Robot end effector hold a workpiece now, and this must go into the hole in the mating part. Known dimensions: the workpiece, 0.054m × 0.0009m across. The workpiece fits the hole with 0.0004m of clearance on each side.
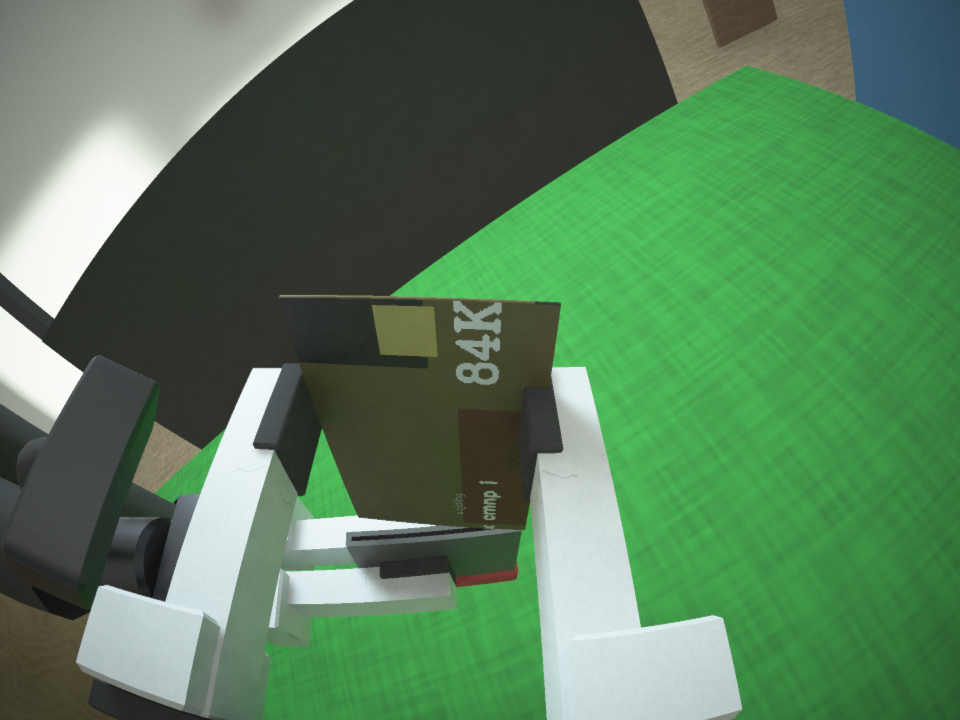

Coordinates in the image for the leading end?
x=440, y=524
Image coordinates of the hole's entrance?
x=432, y=533
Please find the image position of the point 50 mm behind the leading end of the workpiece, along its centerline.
x=426, y=425
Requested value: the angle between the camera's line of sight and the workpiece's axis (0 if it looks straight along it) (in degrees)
28 deg
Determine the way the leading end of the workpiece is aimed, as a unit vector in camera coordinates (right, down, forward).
[0.00, 0.74, 0.67]
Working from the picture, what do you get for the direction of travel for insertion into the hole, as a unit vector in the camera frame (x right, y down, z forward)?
[0.00, 0.74, 0.67]
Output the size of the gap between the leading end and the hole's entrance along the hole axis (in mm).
6.0 mm
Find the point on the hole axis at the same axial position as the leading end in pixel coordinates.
x=431, y=525
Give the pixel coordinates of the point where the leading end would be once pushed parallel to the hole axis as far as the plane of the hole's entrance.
x=441, y=532
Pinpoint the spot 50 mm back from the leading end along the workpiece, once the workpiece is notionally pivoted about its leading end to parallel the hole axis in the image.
x=426, y=425
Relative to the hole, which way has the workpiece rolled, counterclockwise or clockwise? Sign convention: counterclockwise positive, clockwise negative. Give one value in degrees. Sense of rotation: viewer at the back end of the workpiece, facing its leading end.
-11
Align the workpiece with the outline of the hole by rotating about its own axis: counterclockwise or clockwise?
counterclockwise
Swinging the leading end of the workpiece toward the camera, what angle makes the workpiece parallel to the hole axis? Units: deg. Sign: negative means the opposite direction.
0
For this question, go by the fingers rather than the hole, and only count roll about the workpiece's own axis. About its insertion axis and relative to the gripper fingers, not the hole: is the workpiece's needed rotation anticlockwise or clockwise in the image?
anticlockwise
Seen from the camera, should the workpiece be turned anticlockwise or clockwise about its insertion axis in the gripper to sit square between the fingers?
Anticlockwise
